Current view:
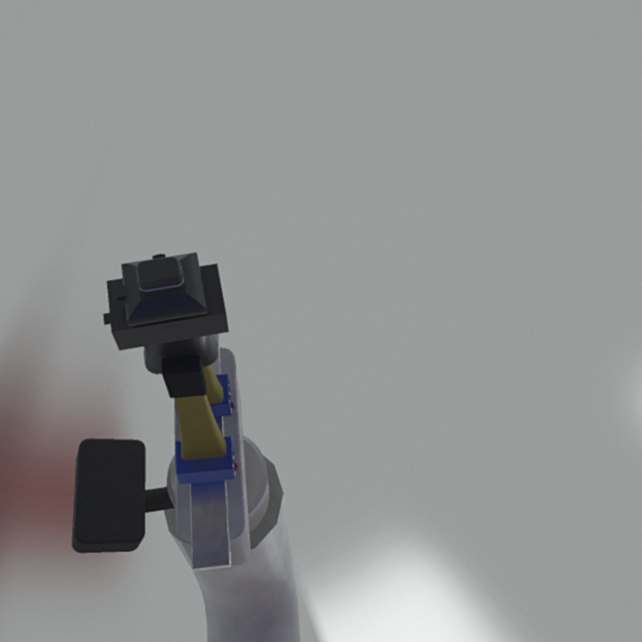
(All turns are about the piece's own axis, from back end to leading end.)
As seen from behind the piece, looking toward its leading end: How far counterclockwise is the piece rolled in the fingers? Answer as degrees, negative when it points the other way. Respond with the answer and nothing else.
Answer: -6.0

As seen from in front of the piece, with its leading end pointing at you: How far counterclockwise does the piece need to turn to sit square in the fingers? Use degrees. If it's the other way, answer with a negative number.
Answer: -6.0
